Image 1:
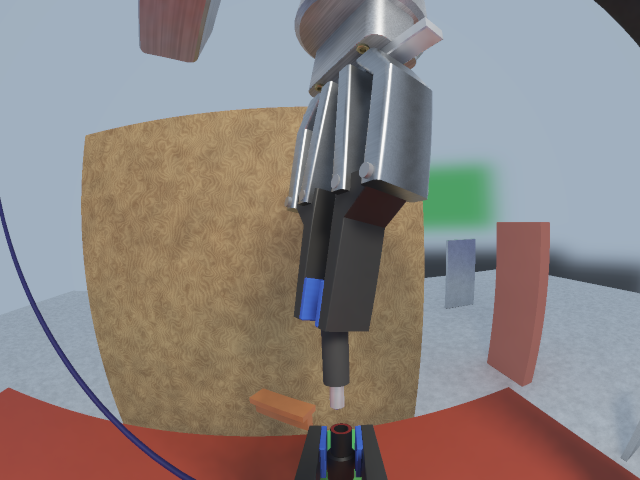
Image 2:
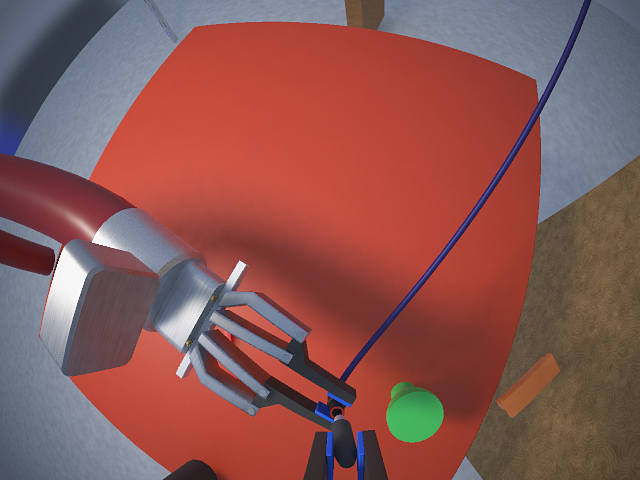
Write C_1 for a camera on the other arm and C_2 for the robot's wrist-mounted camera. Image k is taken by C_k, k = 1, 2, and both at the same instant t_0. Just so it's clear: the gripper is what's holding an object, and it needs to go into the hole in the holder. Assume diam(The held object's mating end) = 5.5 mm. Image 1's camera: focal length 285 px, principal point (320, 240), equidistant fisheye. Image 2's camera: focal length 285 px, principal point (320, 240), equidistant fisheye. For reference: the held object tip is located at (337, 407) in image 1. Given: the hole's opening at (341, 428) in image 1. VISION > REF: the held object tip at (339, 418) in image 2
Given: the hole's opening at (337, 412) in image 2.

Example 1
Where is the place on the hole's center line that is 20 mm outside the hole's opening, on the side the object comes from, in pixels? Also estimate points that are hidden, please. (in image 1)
(341, 385)

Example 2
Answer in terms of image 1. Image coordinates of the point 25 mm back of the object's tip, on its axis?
(335, 347)

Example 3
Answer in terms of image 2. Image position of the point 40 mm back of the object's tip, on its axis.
(346, 457)

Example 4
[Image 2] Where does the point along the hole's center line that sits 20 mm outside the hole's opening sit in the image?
(337, 428)

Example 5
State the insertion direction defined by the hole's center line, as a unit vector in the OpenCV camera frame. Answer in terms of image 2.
[0.04, 0.18, 0.98]

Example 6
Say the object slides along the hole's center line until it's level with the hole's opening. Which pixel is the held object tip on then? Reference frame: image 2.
(339, 411)

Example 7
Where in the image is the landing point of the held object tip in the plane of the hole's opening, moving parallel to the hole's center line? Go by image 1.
(337, 427)

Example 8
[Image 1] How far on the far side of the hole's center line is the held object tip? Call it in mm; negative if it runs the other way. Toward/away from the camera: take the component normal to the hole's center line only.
0.6

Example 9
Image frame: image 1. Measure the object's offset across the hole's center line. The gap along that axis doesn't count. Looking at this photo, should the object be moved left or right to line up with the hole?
It should be moved right.

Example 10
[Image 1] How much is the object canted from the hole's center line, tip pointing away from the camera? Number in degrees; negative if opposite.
-2

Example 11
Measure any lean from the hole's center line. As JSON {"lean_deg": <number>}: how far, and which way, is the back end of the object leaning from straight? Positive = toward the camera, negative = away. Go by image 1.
{"lean_deg": -2}

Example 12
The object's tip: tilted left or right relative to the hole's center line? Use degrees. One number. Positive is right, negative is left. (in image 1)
1

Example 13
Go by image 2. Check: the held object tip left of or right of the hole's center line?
right
